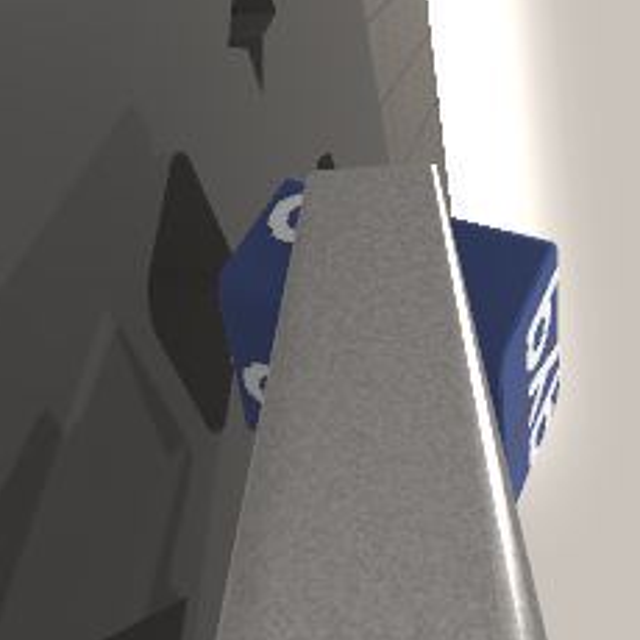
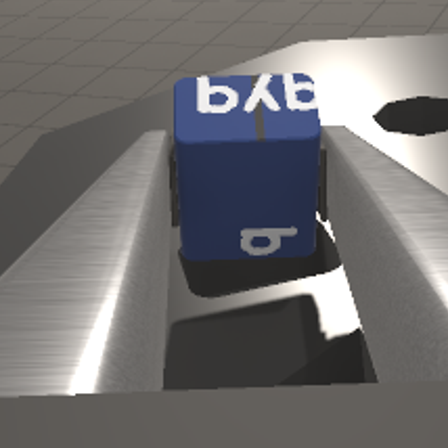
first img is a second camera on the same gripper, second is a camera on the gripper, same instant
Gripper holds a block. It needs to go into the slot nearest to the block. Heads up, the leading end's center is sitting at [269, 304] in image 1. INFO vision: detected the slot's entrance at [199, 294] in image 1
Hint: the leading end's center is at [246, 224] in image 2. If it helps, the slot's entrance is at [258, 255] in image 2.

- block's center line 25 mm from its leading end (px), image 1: [507, 373]
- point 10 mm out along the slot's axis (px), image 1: [293, 289]
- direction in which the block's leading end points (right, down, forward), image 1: [-0.90, -0.17, 0.40]
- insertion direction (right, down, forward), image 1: [-0.98, 0.09, 0.20]
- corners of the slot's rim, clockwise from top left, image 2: [174, 243], [316, 213], [351, 268], [193, 302]
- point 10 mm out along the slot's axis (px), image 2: [252, 205]
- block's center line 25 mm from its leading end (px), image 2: [245, 117]
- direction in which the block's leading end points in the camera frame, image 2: [0.03, 0.81, 0.59]
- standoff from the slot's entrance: 8 mm
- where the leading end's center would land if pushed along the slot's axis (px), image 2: [251, 265]
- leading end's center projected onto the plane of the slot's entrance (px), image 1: [190, 308]
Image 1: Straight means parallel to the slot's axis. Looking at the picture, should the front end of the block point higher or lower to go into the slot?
lower
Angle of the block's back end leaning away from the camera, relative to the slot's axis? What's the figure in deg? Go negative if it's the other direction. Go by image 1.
-9
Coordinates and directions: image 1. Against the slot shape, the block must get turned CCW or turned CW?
CCW
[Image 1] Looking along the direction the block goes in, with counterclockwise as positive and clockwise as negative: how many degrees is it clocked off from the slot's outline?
-11°
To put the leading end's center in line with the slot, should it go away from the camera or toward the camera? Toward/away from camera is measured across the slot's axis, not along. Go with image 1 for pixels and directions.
away
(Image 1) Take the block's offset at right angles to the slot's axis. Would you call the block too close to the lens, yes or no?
Yes
